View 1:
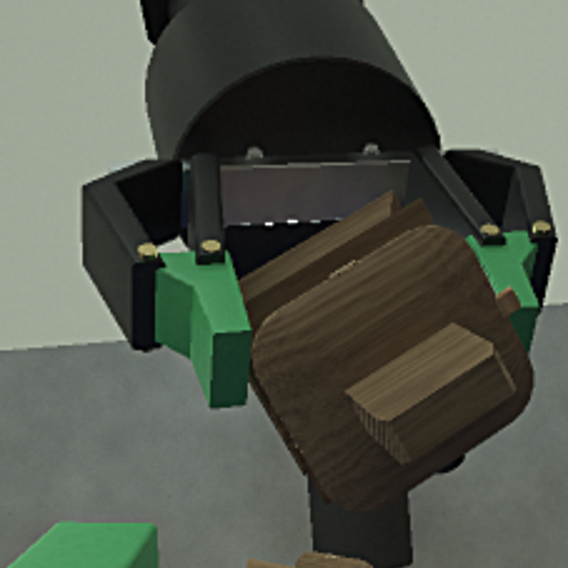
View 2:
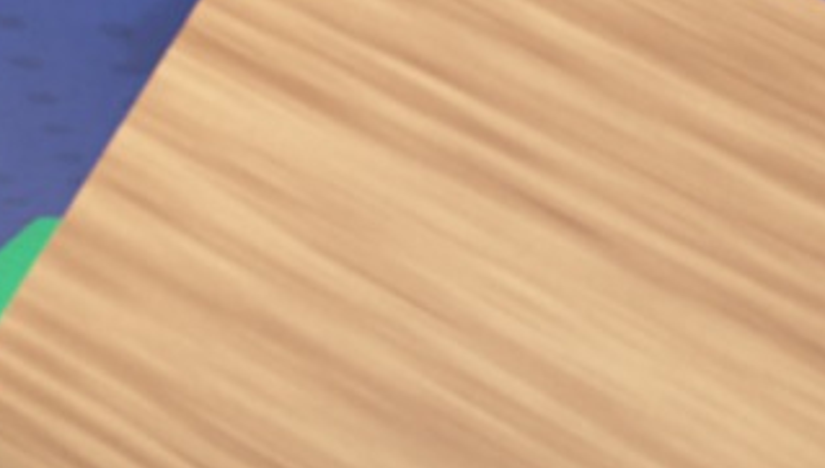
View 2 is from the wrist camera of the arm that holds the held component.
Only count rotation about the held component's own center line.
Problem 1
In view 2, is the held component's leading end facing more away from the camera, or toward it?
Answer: Away

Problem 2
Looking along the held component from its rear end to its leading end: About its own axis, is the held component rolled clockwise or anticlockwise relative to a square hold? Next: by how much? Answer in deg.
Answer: Clockwise, 27 deg

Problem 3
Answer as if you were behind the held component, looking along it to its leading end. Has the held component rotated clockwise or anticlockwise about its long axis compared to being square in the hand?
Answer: Clockwise

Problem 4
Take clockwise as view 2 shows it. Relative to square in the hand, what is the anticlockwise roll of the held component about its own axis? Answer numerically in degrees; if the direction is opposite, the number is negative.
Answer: -27

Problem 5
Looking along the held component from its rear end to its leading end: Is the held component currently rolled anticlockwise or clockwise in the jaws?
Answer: Clockwise
